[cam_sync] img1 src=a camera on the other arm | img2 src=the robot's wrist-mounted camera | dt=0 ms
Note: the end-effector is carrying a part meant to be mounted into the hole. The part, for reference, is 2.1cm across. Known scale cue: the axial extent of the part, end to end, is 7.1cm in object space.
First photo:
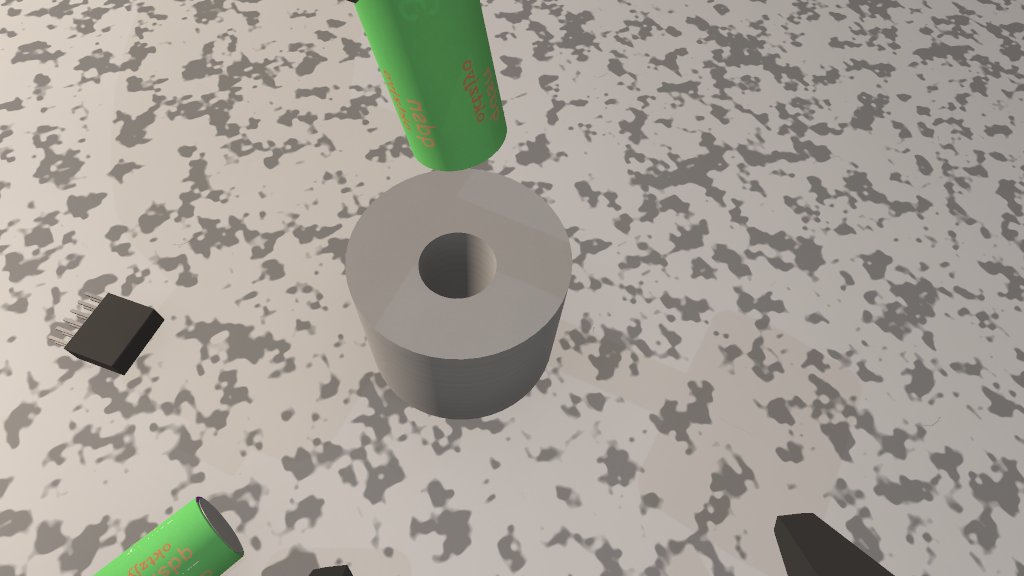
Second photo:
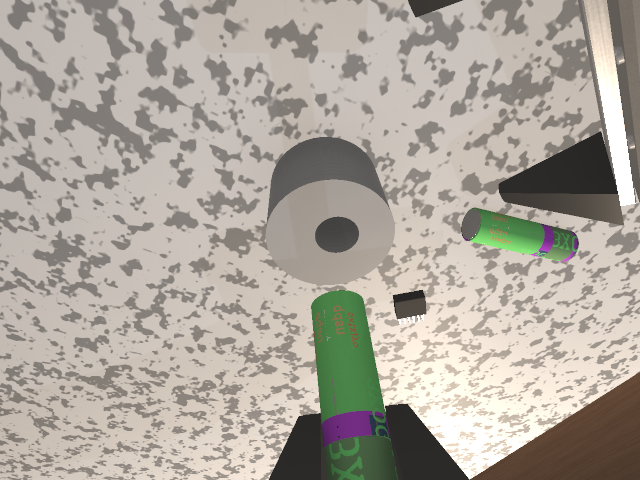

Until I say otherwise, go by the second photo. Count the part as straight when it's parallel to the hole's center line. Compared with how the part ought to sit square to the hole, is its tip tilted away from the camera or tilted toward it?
Toward it

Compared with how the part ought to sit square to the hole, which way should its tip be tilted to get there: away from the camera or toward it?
Away from the camera

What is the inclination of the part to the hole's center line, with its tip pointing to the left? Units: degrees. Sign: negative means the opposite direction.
+1

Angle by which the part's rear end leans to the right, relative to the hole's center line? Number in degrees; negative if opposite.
+1

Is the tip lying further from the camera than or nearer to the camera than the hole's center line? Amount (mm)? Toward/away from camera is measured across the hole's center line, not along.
0 mm
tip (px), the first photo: [459, 137]
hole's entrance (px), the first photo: [457, 264]
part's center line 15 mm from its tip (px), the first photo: [441, 79]
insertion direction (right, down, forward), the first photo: [-0.05, 0.51, 0.86]
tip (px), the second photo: [337, 304]
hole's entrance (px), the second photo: [337, 235]
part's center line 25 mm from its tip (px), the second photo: [345, 364]
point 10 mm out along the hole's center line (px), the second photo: [338, 247]
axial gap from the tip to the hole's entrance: 46 mm
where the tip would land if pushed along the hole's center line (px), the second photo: [329, 236]
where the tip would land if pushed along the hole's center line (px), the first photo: [463, 253]
